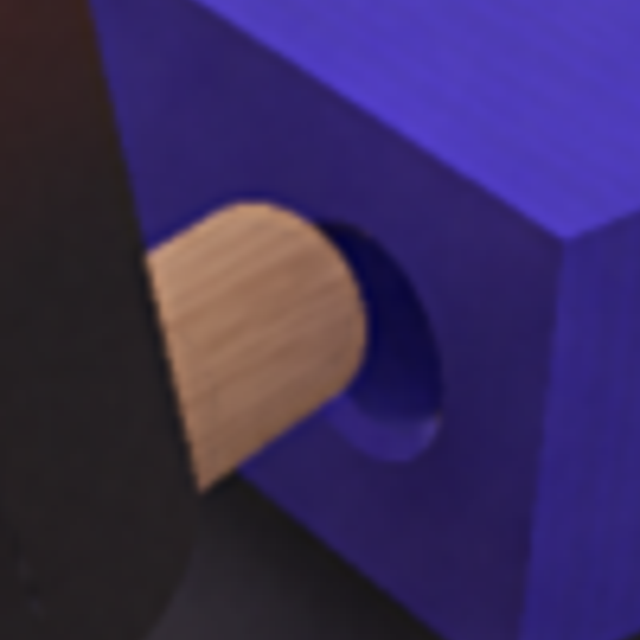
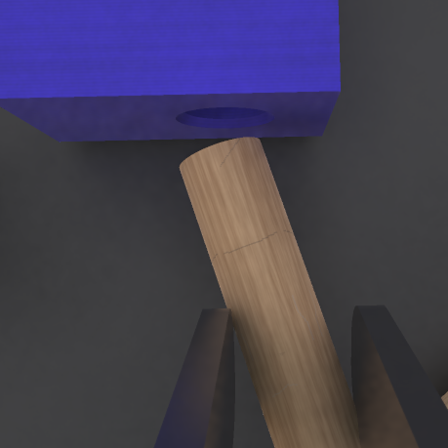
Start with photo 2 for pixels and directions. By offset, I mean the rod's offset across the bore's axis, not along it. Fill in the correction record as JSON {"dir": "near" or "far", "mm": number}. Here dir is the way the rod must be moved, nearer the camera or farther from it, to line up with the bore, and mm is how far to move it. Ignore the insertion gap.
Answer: {"dir": "far", "mm": 5.5}

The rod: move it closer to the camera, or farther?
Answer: Farther

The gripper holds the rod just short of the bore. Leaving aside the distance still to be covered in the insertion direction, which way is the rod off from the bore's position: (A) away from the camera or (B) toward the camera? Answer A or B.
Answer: B

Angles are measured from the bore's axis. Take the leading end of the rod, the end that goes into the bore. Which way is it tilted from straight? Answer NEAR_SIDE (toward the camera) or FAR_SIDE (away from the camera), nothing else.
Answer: FAR_SIDE

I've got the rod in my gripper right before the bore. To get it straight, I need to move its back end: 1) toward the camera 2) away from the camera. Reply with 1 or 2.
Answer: 2

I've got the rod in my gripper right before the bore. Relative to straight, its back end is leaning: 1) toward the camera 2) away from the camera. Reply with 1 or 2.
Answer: 1

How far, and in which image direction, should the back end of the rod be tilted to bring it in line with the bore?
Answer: 18° to the left

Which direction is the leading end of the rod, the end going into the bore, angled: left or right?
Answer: left

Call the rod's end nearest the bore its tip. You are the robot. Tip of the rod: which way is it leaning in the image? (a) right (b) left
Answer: b

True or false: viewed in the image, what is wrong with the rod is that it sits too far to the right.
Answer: False
